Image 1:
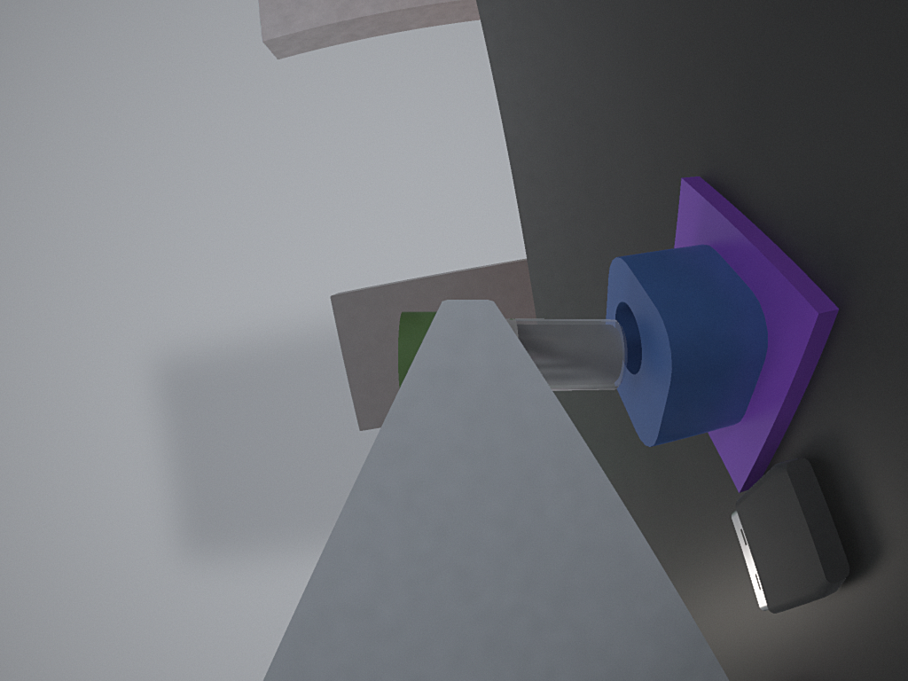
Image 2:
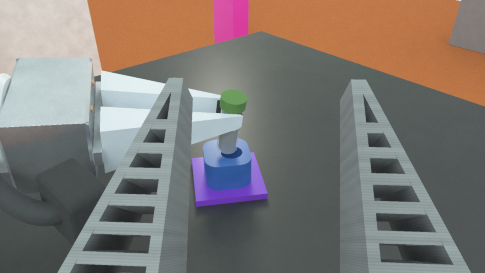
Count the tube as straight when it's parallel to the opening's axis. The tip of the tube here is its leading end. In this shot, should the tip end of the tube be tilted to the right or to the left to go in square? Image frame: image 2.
It should be tilted to the right.
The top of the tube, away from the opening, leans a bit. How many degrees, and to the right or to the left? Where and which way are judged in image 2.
8° to the right
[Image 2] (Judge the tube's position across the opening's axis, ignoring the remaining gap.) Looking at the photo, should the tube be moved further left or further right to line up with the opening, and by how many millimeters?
Further right, 4.3 mm
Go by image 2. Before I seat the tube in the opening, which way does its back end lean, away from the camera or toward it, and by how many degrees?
Toward the camera, by 7 degrees.
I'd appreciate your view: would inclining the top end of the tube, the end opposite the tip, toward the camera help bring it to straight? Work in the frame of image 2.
No
